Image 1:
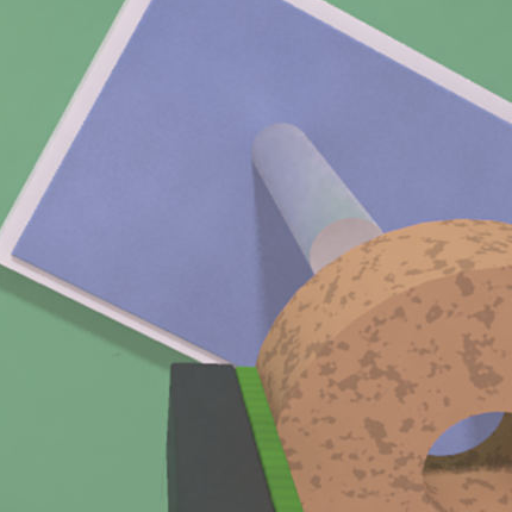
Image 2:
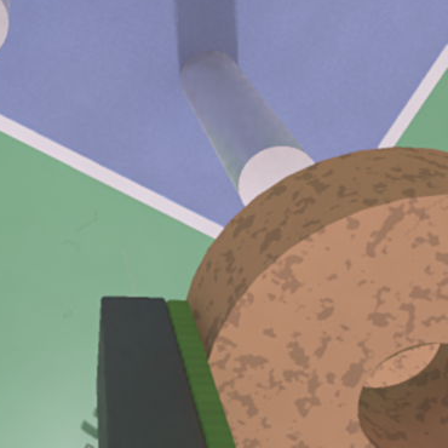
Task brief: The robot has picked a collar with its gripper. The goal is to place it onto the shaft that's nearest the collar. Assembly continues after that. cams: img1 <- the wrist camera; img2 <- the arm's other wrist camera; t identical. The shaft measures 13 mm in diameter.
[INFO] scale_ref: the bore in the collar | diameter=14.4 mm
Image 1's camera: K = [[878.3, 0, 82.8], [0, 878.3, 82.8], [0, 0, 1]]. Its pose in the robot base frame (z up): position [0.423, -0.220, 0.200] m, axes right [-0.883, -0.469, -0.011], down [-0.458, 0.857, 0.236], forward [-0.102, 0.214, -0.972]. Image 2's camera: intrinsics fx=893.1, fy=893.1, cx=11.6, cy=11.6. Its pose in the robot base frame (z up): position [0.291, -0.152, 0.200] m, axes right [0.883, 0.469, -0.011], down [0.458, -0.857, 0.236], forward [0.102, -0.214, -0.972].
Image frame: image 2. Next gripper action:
It's lined up and straight, so push it straight on.
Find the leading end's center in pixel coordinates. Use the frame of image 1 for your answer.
(445, 402)
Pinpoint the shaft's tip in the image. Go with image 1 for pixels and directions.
(349, 255)
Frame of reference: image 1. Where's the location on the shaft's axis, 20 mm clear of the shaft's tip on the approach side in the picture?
(389, 315)
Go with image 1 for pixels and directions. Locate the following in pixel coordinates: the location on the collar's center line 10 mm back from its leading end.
(481, 457)
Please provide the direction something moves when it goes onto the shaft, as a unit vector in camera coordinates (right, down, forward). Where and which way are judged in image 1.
[0.01, -0.24, 0.97]
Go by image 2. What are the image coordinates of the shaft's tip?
(279, 184)
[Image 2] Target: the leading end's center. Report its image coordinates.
(380, 333)
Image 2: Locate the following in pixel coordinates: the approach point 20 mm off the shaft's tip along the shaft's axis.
(319, 244)
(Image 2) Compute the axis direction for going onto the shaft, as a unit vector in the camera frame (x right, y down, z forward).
[0.01, -0.24, 0.97]
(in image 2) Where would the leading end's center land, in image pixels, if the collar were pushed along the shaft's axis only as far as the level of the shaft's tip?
(281, 184)
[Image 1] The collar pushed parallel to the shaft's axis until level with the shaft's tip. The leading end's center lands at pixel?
(347, 254)
